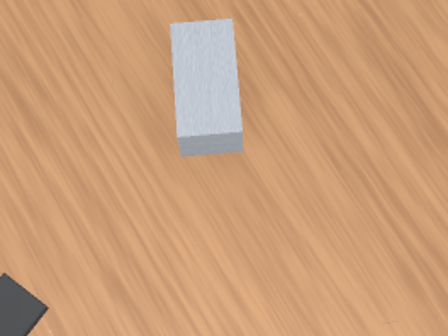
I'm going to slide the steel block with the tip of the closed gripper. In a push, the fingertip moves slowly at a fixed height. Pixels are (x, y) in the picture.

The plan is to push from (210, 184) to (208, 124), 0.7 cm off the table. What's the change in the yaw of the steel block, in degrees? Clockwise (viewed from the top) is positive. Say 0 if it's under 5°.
0

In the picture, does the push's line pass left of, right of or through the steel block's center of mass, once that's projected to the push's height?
Through it

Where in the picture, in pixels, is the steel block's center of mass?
(206, 87)

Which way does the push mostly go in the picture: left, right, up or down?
up
